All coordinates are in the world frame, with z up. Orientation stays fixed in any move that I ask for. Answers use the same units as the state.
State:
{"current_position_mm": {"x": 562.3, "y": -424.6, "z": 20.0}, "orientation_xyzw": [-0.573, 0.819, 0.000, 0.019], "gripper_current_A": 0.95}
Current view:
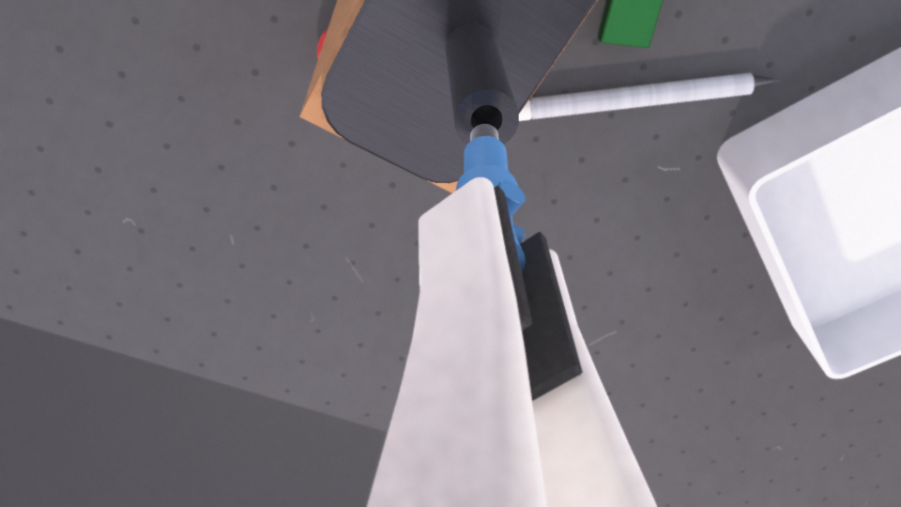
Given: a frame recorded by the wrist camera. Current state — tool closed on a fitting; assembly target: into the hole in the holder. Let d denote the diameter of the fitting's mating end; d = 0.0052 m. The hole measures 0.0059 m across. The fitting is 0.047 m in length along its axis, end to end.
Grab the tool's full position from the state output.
{"x": 562.3, "y": -424.6, "z": 20.0}
